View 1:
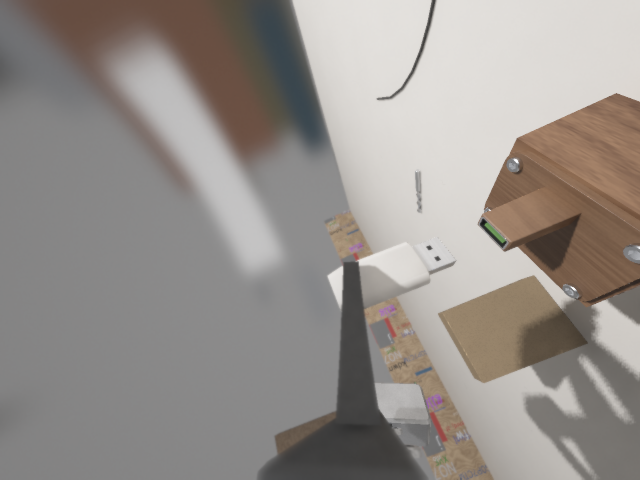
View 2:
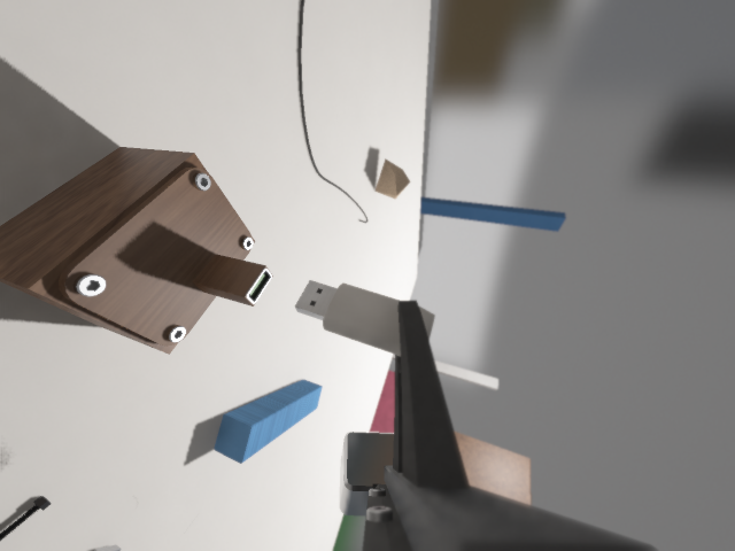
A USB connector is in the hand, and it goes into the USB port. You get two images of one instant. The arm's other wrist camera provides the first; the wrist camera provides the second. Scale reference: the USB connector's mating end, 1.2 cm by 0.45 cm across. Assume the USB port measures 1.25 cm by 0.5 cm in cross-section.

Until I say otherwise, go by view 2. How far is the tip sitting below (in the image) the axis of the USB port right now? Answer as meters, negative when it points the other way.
-0.0005
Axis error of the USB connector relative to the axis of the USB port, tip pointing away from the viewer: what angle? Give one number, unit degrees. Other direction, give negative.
-6
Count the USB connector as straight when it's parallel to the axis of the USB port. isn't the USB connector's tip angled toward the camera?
yes
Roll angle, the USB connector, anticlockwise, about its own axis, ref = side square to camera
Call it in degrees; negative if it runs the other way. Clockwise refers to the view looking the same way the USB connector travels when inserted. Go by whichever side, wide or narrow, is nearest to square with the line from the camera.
-24
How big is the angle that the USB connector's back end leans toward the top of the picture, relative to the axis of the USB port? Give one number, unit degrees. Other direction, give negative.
-3
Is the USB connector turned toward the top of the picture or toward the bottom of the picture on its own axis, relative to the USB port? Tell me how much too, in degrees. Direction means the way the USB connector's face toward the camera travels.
0 deg
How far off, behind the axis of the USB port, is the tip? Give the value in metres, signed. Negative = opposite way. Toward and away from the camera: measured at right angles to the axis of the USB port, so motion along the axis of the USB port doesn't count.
+0.0005
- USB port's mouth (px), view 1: (492, 232)
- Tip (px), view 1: (445, 250)
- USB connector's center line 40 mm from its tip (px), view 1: (351, 287)
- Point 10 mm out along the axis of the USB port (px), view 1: (468, 243)
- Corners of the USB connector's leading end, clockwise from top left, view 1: (437, 236), (457, 260), (453, 265), (434, 242)
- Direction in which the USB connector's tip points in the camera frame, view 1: [0.93, -0.35, 0.04]
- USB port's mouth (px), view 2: (260, 285)
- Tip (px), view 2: (303, 295)
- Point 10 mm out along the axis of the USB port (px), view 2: (281, 291)
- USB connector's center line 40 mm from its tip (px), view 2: (409, 329)
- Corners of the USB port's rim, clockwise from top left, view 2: (265, 269), (271, 276), (254, 302), (247, 295)
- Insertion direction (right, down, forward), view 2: [-0.93, -0.20, 0.30]
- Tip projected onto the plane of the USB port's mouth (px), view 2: (261, 284)
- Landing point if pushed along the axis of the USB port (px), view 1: (491, 231)
